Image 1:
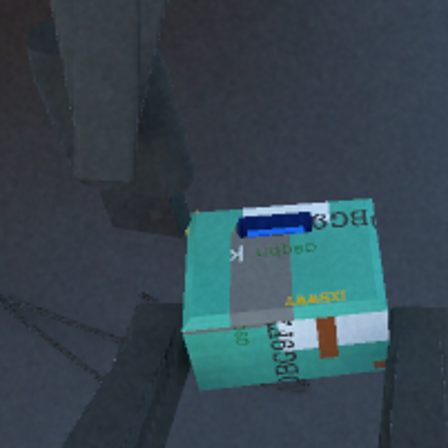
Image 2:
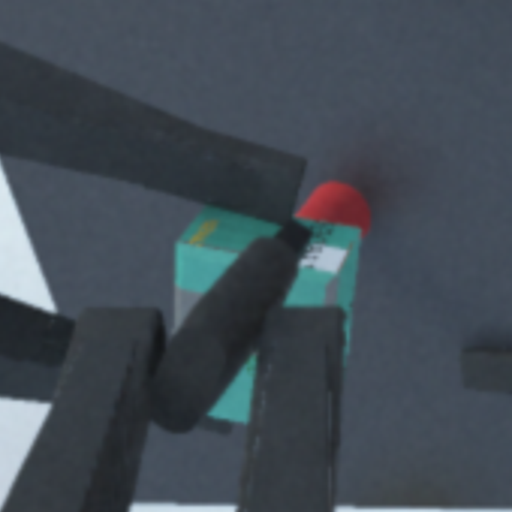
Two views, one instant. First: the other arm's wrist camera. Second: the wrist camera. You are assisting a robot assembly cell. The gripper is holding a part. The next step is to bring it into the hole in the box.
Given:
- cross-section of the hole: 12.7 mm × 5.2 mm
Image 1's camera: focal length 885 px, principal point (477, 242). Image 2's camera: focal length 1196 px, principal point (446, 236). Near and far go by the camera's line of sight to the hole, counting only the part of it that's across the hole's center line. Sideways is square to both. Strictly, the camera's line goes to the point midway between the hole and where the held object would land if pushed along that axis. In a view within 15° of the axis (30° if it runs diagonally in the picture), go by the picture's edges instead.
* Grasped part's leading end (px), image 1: (152, 223)
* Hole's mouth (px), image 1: (275, 224)
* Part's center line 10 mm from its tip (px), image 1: (138, 183)
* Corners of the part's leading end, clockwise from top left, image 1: (123, 208), (192, 219), (182, 239), (112, 228)
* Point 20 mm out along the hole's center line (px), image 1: (261, 136)
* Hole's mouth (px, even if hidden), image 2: (291, 350)
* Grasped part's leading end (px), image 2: (288, 253)
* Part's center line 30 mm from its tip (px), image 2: (209, 350)
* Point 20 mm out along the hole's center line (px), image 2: (255, 420)
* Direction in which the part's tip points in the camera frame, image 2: [0.22, -0.41, 0.88]
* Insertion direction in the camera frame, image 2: [0.15, -0.43, 0.89]
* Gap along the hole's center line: 3.7 mm
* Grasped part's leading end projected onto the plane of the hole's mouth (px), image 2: (294, 243)
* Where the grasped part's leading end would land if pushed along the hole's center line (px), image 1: (157, 238)

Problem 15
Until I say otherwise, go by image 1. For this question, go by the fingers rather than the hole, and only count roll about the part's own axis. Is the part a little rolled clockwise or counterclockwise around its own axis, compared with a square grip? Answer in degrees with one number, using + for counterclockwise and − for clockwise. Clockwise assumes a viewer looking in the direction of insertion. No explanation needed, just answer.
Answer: -26

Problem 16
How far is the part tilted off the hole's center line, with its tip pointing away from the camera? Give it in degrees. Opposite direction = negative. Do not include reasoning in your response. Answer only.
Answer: +4

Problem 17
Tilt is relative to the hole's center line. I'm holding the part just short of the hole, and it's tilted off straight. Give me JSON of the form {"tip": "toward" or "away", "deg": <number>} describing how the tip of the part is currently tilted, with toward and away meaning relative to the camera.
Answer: {"tip": "away", "deg": 4}

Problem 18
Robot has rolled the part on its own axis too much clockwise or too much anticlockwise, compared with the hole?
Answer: clockwise

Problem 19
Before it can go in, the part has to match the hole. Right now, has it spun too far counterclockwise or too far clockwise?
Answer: clockwise
